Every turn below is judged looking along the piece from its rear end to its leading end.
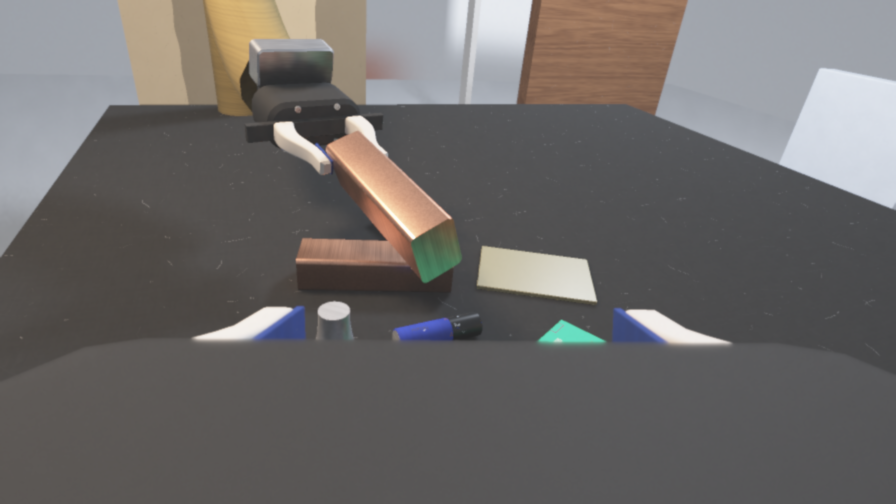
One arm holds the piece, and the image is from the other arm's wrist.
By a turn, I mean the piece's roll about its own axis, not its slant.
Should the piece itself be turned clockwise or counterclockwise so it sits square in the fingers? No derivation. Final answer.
Counterclockwise
